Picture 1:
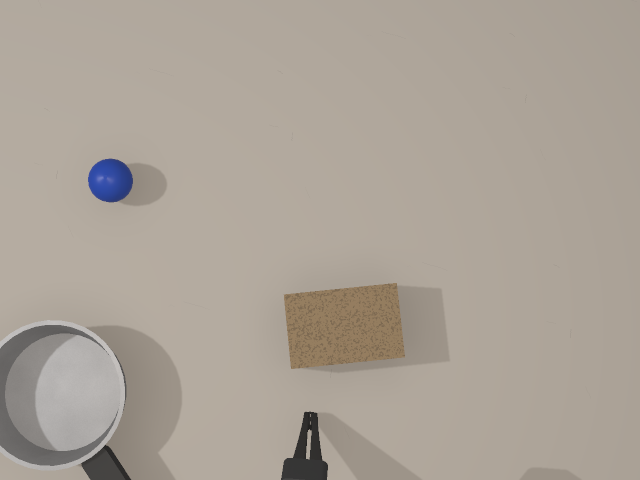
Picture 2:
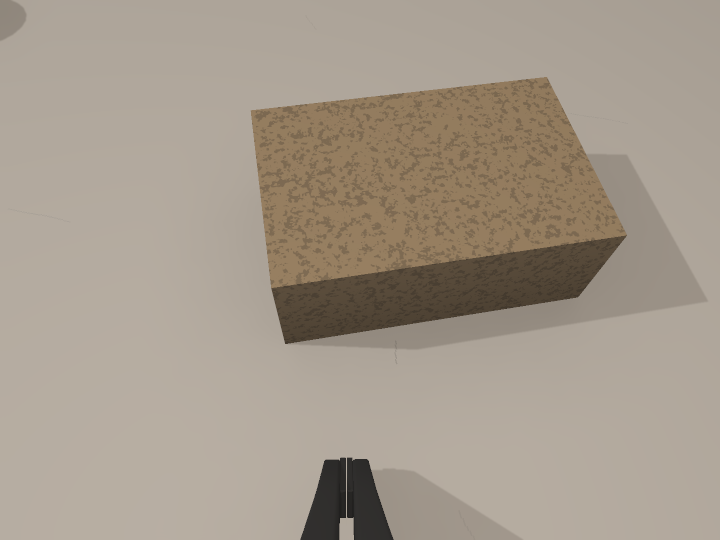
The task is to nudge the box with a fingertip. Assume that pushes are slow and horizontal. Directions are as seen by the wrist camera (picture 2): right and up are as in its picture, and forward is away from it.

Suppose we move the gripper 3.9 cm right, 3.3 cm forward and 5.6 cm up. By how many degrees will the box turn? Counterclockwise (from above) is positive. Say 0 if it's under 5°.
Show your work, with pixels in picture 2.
The push goes from [346, 469] to [478, 243].
In picture 2, it goes mostly up.
The center of mass is at [419, 206]. Projected to the push's height, it's at [416, 224].
The push's line passes right of the center of mass.
Pushing up, right of the center of mass, turns it counterclockwise.
Answer: 22

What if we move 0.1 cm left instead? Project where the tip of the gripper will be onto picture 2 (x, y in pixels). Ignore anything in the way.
[340, 469]

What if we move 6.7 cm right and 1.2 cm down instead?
[626, 518]

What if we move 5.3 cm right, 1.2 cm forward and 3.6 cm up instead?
[550, 316]

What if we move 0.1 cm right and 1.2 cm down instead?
[350, 521]
